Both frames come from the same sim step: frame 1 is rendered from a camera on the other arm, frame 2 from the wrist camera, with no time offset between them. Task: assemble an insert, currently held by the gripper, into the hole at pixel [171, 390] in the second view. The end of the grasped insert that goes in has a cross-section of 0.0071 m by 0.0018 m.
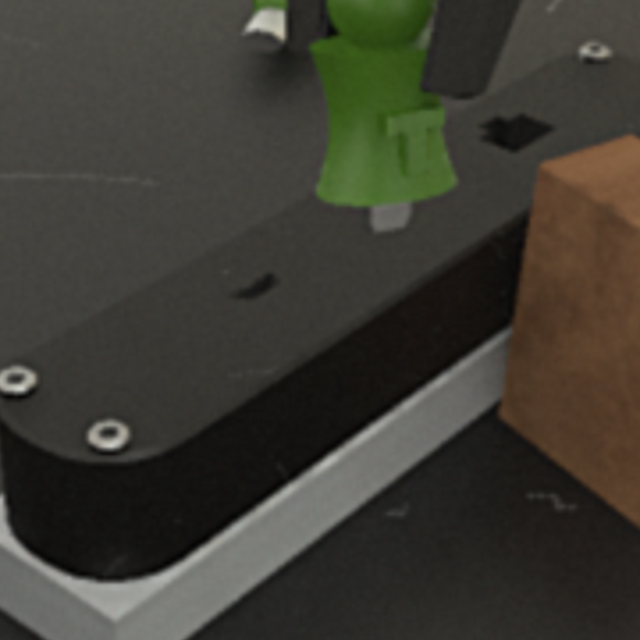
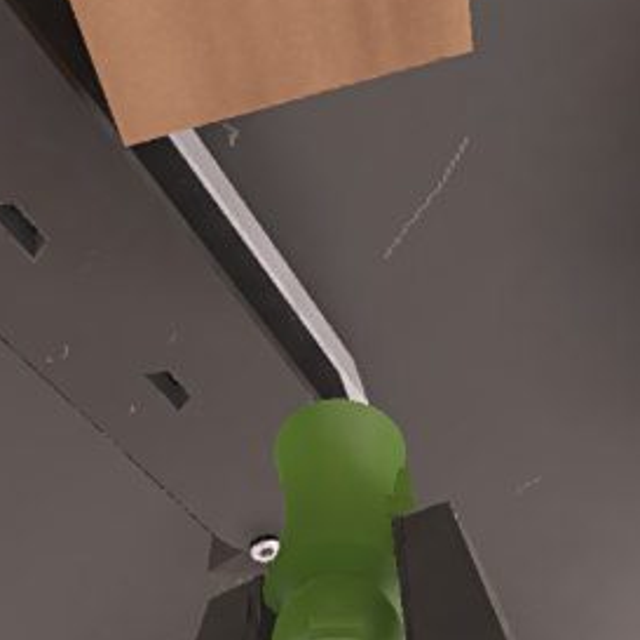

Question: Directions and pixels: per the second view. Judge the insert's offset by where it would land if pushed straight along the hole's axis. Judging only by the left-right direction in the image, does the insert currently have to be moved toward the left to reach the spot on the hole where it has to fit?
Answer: Yes
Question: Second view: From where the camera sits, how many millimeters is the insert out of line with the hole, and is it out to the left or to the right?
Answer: 19.2 mm, to the right
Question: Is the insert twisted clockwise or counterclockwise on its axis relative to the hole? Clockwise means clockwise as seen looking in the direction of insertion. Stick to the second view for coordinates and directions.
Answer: clockwise
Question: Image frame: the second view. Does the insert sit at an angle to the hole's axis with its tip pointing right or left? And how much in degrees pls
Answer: right, 14°
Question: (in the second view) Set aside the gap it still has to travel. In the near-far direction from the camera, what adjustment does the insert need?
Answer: Move it farther from the camera.
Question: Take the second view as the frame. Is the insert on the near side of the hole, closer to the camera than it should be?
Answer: Yes
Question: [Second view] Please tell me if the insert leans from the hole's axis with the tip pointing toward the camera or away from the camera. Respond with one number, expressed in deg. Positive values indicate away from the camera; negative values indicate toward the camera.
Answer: 1
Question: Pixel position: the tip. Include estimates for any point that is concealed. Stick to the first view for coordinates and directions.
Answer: (387, 227)
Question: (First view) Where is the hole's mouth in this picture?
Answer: (258, 286)
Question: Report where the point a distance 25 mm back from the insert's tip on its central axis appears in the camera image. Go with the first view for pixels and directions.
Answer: (382, 13)
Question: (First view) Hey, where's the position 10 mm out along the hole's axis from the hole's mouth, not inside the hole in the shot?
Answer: (260, 220)
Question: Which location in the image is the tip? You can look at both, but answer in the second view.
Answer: (340, 419)
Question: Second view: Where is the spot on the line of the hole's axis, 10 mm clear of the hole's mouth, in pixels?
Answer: (178, 448)
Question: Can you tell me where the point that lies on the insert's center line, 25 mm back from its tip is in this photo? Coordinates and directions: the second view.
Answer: (339, 627)
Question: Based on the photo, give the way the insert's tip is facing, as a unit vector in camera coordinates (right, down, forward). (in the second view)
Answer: [0.02, -0.60, 0.80]
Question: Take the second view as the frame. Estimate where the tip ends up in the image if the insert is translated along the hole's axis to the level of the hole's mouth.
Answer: (308, 320)
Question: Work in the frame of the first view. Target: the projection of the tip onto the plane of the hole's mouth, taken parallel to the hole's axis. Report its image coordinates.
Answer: (376, 346)
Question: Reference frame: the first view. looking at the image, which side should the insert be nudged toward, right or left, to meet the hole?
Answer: left
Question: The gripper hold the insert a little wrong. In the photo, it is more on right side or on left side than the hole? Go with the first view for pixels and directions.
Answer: Right side
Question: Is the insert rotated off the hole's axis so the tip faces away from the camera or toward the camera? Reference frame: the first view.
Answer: toward
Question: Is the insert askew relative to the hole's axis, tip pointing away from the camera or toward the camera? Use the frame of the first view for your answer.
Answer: toward
